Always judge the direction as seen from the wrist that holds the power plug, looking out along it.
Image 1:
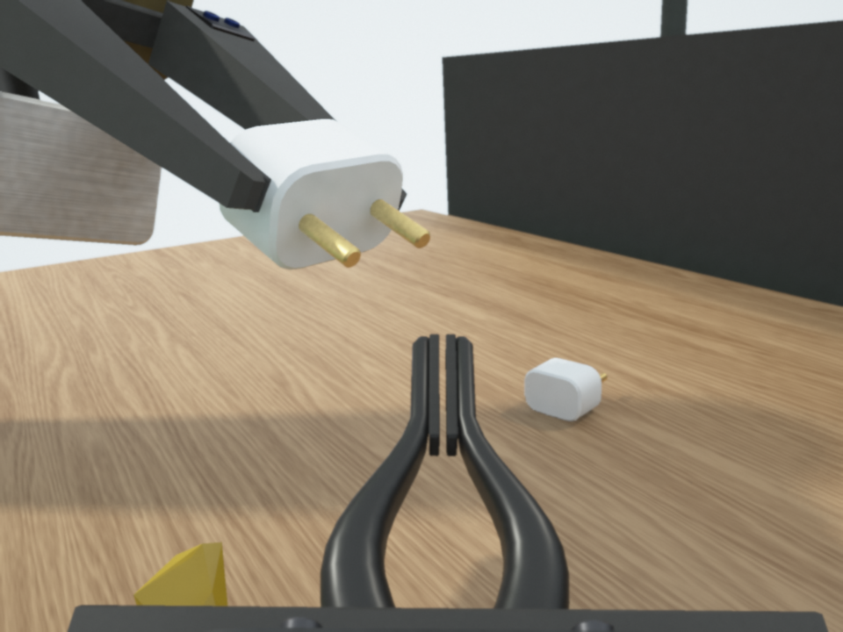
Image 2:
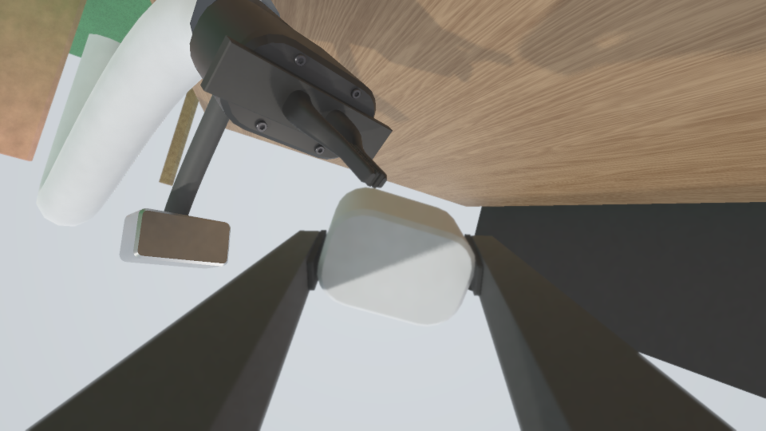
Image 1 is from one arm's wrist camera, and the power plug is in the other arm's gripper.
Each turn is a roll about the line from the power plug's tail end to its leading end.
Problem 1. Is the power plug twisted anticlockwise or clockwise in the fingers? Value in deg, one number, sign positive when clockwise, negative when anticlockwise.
+16
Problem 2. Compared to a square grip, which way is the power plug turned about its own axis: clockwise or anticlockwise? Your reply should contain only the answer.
Clockwise
